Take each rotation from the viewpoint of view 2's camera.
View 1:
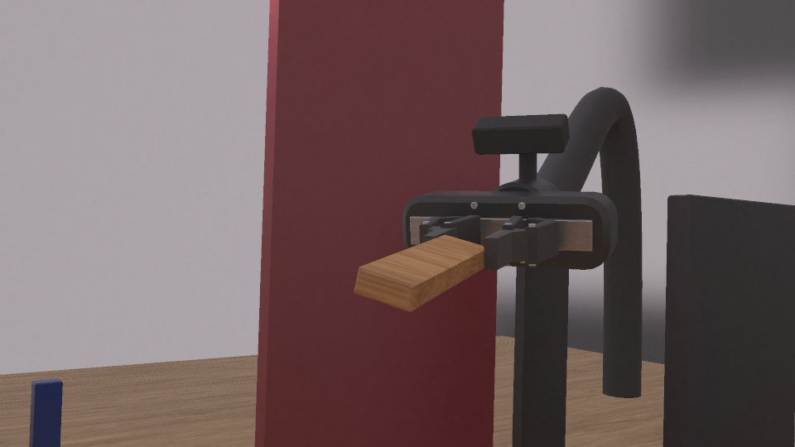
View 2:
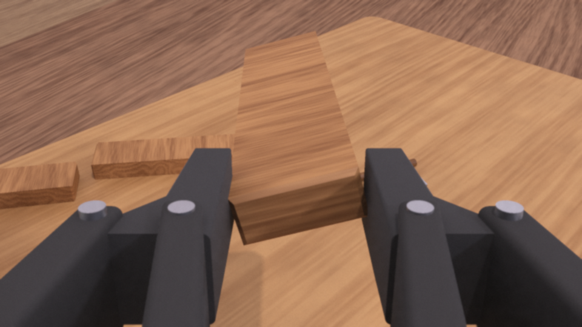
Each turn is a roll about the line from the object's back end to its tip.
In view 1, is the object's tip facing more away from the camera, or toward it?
toward

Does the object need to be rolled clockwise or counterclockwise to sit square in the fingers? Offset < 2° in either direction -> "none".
clockwise
